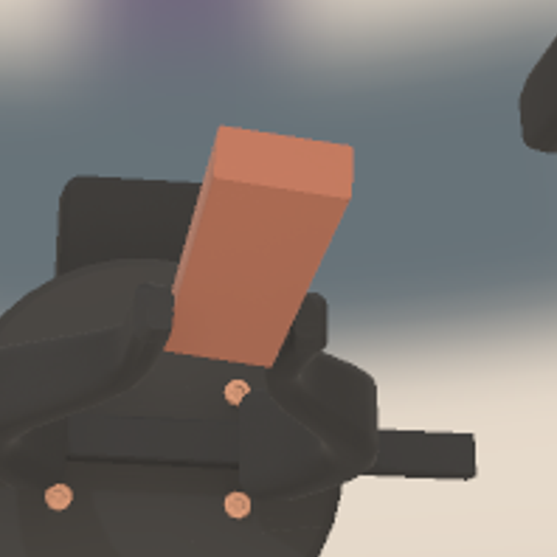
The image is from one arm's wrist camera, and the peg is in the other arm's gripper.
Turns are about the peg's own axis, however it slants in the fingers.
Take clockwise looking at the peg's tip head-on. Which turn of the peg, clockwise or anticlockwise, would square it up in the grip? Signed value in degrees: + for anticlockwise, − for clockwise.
7
